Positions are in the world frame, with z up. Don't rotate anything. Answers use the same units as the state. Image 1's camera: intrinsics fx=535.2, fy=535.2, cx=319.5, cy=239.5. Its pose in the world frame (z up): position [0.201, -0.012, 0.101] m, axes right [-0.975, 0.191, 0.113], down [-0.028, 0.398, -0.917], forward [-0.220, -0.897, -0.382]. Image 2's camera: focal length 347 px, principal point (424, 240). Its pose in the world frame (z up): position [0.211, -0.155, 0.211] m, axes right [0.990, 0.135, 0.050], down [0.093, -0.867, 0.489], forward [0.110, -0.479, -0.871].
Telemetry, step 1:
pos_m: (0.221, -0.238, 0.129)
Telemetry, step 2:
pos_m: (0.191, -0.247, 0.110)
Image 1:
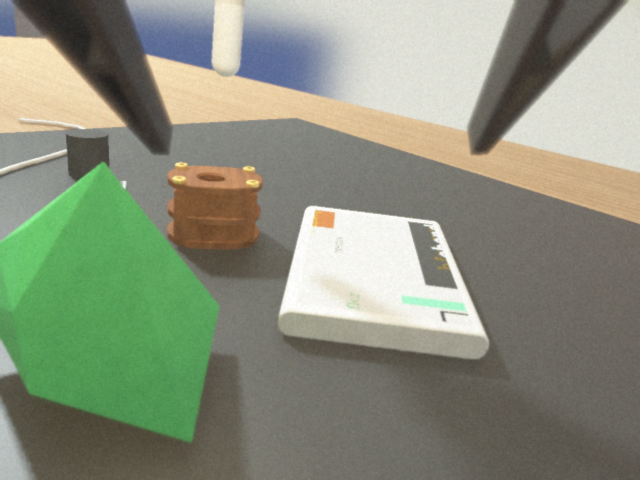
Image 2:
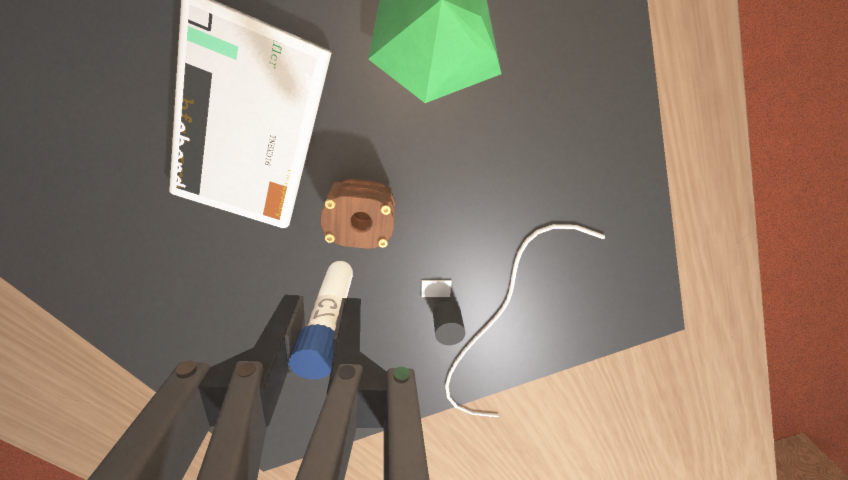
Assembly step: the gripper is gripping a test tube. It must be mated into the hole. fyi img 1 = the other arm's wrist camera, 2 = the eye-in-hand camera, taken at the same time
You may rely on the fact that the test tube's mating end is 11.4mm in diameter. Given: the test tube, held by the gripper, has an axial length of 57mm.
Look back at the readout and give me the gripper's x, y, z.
(0.191, -0.247, 0.110)

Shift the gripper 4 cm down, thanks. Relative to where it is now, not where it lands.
(0.000, 0.000, -0.040)

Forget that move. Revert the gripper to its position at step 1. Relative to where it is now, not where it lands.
(0.030, 0.009, 0.019)
